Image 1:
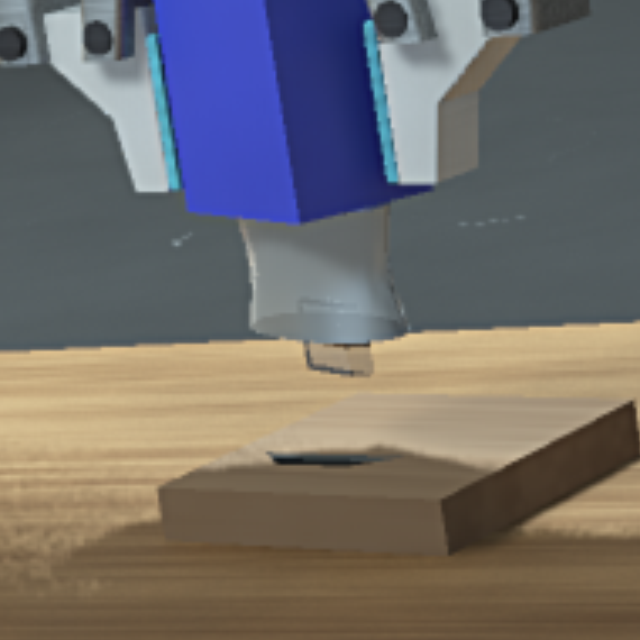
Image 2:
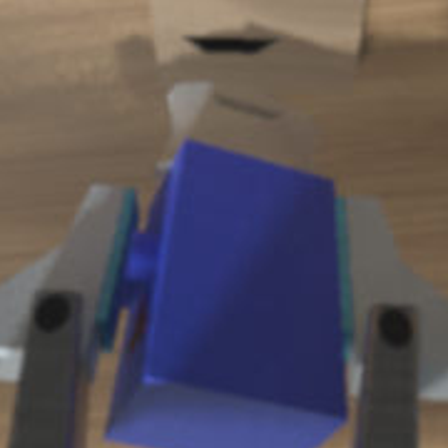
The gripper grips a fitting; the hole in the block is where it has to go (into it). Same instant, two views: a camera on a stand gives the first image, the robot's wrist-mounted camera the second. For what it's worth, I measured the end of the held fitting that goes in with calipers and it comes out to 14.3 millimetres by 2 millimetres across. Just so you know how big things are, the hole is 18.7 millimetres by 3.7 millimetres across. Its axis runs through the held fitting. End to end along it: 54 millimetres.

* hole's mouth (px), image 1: (322, 459)
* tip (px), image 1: (336, 371)
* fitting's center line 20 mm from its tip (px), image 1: (311, 214)
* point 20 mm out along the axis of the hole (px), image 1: (297, 305)
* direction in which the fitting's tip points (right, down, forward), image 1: [0.16, 0.98, 0.09]
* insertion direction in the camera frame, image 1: [0.17, 0.98, 0.10]
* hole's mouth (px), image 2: (229, 45)
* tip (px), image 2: (247, 90)
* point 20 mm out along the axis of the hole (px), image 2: (221, 126)
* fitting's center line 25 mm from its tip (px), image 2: (238, 212)
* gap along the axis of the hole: 11.6 mm
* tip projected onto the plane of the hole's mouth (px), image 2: (250, 46)
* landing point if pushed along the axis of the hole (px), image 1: (350, 461)
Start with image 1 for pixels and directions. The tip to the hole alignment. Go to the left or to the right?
left
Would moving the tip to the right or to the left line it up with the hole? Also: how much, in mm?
left, 3.4 mm
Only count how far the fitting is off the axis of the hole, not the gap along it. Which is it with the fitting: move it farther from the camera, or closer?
Move it farther from the camera, 2.7 mm.
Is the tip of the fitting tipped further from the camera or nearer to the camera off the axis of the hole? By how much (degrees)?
nearer, 1.1°
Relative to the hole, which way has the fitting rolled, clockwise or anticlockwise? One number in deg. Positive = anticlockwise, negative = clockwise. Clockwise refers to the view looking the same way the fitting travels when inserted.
-20.7
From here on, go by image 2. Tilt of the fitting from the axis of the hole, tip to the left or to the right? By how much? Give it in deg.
right, 0.5°
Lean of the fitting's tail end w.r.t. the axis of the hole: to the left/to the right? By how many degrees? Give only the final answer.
left, 0.5°
